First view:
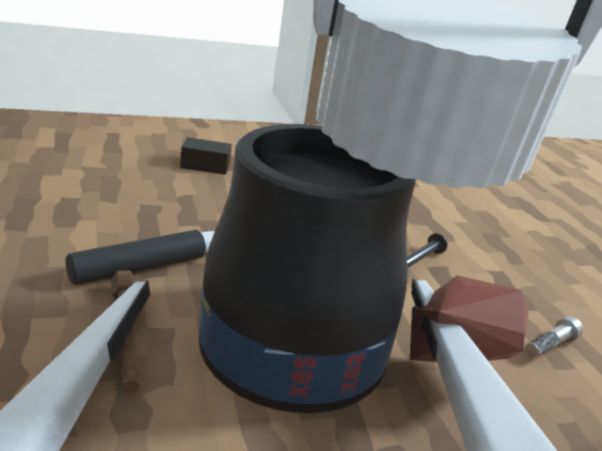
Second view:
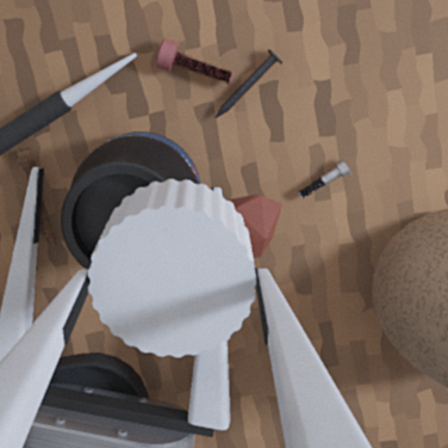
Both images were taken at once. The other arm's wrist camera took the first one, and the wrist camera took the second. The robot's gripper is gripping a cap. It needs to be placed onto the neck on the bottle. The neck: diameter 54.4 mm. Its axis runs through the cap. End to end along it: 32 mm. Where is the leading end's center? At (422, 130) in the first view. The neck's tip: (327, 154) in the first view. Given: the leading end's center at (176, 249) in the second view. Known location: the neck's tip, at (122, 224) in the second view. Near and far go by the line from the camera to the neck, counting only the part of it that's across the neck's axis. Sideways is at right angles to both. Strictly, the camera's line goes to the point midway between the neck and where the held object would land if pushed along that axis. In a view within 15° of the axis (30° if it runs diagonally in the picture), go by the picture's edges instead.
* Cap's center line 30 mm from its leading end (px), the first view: (454, 22)
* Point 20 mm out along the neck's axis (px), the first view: (338, 88)
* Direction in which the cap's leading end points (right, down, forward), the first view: [-0.15, 0.81, 0.57]
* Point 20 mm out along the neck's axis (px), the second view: (114, 237)
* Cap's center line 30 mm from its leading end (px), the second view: (172, 283)
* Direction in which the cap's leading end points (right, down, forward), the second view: [0.03, -0.35, 0.94]
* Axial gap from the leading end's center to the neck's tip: 13.2 mm
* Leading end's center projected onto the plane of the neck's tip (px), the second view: (178, 240)
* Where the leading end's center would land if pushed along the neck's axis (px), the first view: (411, 173)
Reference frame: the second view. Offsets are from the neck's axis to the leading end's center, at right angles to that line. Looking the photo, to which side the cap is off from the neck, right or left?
Right
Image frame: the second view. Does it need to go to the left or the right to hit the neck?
left
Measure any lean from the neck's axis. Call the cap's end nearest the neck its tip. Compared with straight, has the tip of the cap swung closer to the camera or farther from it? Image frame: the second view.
closer
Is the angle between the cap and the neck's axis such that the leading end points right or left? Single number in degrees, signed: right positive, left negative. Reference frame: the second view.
-2.4
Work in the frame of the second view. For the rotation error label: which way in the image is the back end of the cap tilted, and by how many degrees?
Right, 2.4°
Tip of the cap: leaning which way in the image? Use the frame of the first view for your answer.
Left
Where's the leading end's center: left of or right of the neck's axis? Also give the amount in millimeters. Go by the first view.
Right, 25.3 mm
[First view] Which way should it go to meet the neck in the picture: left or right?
Left
